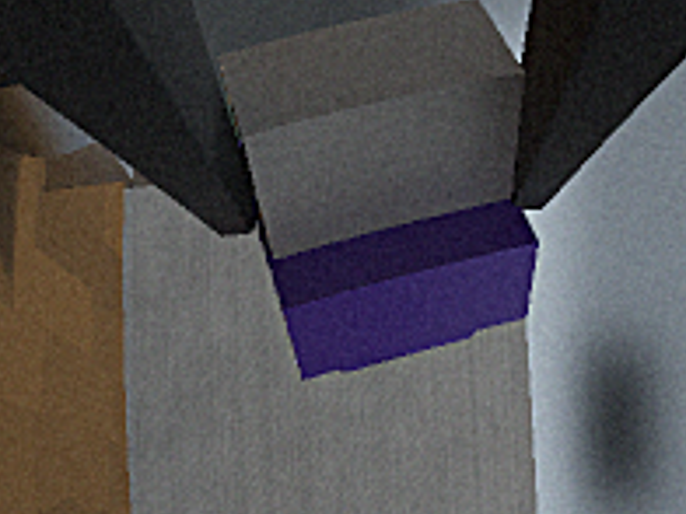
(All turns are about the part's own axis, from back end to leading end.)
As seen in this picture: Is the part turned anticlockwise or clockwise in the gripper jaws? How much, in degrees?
anticlockwise, 13°
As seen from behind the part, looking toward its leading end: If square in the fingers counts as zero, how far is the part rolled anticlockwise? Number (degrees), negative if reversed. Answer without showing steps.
13
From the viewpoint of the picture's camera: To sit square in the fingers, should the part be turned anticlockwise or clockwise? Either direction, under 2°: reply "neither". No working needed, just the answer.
clockwise
